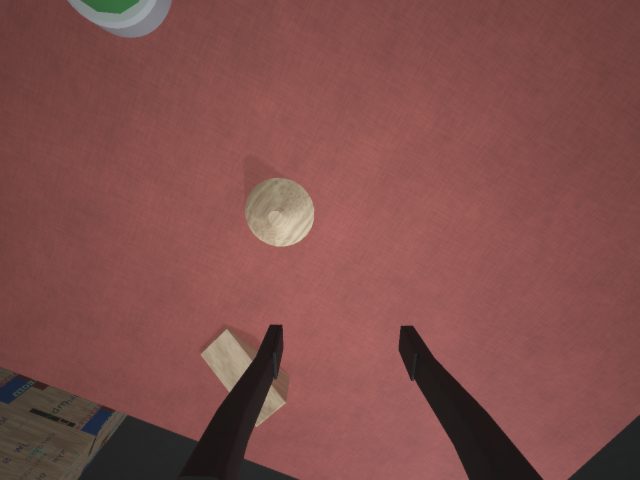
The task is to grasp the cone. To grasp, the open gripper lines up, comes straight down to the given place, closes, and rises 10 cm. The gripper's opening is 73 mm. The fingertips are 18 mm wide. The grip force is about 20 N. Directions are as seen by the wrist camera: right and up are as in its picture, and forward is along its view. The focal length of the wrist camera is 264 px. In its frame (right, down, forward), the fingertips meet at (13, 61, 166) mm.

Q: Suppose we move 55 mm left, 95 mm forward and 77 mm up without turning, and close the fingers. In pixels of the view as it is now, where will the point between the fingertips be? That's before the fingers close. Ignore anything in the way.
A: (278, 223)

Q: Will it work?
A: No.
